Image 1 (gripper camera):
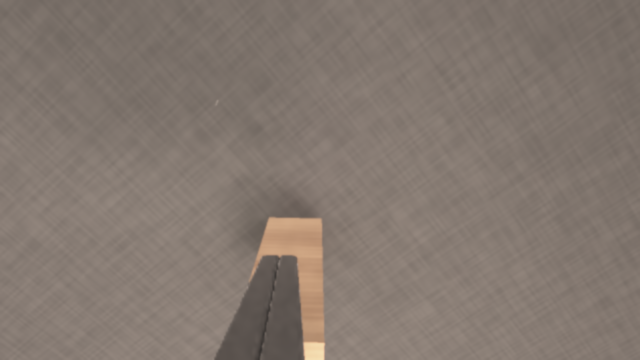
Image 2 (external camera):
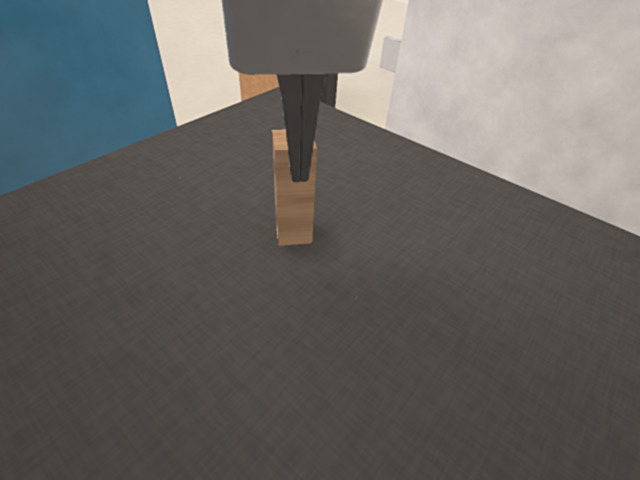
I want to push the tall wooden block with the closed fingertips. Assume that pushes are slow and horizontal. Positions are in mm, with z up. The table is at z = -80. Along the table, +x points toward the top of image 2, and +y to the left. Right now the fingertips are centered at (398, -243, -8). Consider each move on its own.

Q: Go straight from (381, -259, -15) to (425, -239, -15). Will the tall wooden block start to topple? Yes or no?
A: Yes

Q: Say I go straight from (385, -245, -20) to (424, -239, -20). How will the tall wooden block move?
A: It starts to tip over.
